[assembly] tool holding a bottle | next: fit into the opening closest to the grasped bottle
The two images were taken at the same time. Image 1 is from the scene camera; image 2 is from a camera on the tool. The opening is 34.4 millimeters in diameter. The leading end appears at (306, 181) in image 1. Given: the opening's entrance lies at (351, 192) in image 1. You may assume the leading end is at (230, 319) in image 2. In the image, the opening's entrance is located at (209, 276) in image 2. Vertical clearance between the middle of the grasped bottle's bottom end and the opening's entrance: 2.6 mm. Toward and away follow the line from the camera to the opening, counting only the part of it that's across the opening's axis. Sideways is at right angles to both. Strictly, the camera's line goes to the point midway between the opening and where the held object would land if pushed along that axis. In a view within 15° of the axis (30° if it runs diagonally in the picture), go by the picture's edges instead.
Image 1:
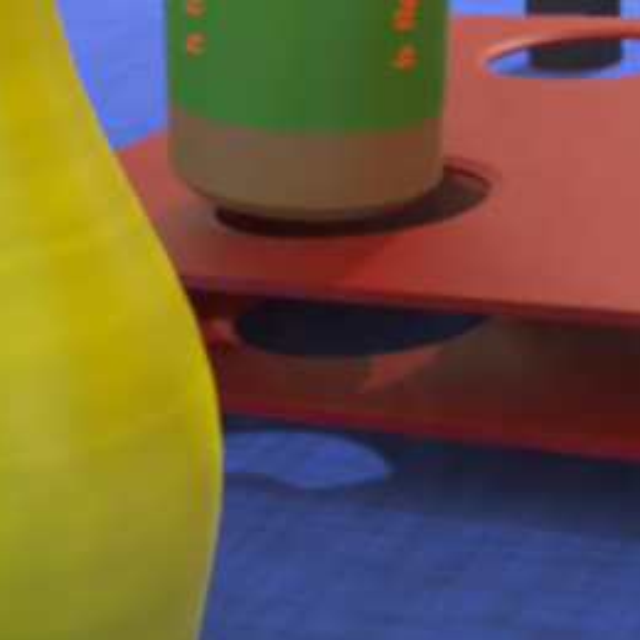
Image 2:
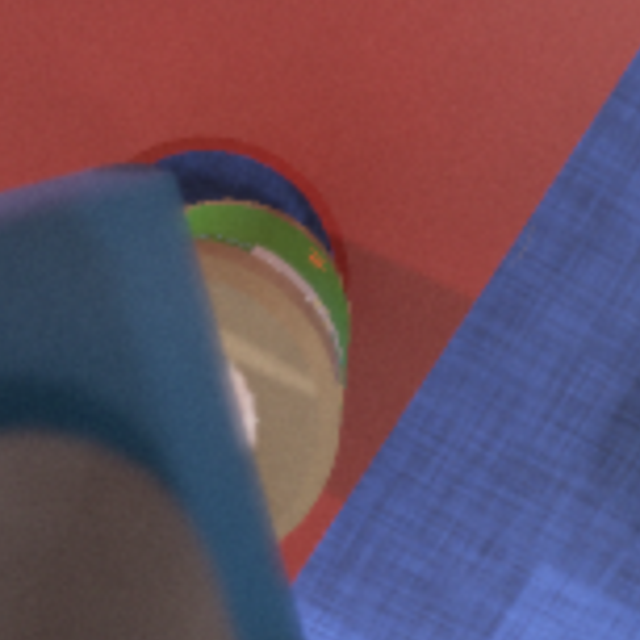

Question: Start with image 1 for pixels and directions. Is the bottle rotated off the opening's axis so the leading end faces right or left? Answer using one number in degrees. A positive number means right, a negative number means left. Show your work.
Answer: Leading end at (306, 181)
20 mm back along its center line: (307, 13)
If it were straight, that would be at (284, 12)
The difference has a component of 22.6 px right
At about 8.64 px/mm, that's 22.6 / 8.64 = 2.6 mm
Its rear end leans asin(2.6 / 20) = 7° that way, so its leading end points left
=> -7
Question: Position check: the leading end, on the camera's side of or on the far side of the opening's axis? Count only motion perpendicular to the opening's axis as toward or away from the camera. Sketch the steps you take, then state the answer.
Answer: Image 1: leading end at (306, 181), opening at (351, 192)
Image 2: leading end at (230, 319), opening at (209, 276)
Let g be the gap along the axis, d the offset away from image 1's camera, and s the offset to the right in image 1
s ≈ -5.4 mm
In image 1 it looks 1.7 mm out along the axis: 0.97 g + 0.26 d = 1.7
In image 2 it looks 5.3 mm across the axis (right is positive): -0.87 d - 0.49 s = 5.3
Solving: g = 2.6 mm, d = -3.1 mm
=> camera's side
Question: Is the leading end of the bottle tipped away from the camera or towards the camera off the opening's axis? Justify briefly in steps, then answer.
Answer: If it were straight, the bottle would be seen about 75° from end-on
It's seen about 73° from end-on
Its rear end leans 75 - 73 = 2° towards the camera, so its leading end points away from the camera
=> away
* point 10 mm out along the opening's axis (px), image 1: (342, 111)
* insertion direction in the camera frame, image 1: [0.06, 0.88, 0.46]
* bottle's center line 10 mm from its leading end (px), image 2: (224, 329)
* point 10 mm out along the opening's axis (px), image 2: (199, 294)
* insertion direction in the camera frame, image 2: [0.10, -0.36, 0.93]
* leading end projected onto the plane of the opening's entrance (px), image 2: (232, 314)
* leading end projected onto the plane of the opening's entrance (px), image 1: (308, 202)
